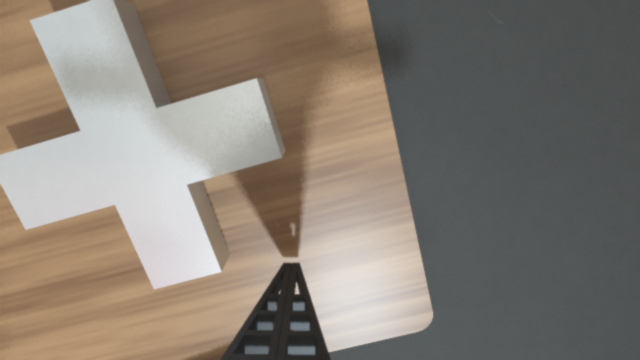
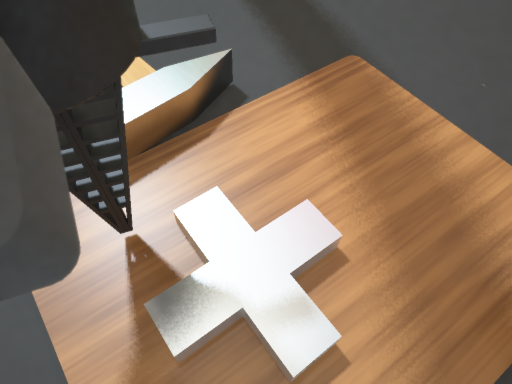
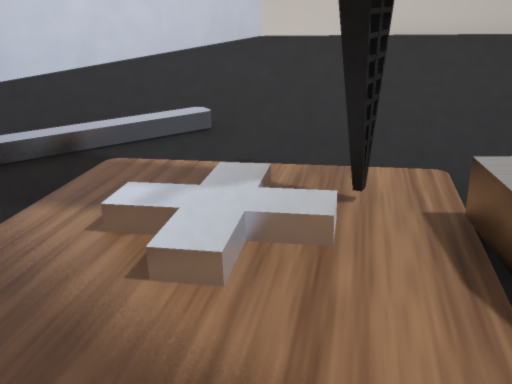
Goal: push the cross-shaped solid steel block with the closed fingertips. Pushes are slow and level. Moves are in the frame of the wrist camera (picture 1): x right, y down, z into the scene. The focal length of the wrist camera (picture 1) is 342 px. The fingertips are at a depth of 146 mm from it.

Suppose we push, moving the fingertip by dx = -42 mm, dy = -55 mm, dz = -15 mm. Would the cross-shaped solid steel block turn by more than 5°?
Yes.

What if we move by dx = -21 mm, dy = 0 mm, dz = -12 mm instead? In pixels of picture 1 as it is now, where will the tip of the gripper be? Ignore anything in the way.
(235, 275)
